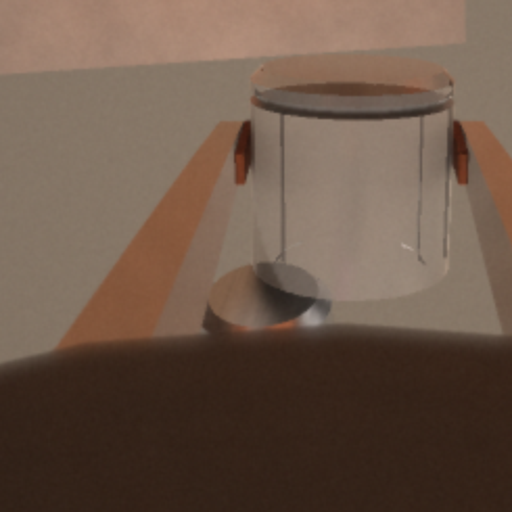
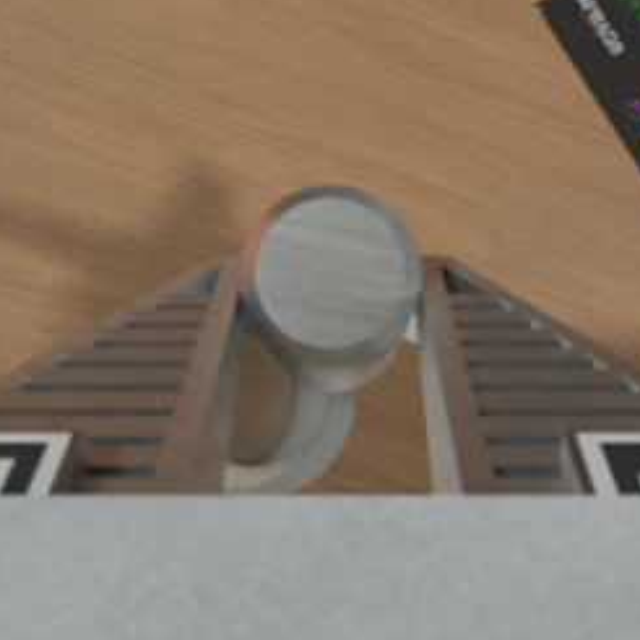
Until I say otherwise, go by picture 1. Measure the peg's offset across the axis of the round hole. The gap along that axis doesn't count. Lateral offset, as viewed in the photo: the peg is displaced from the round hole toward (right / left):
Left
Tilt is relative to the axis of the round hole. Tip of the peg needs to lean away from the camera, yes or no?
Yes
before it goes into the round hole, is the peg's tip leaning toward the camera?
yes
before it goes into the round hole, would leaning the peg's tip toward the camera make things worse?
yes
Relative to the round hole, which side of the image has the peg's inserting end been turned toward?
Left
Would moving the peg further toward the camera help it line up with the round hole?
No
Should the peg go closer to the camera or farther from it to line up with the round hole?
Farther
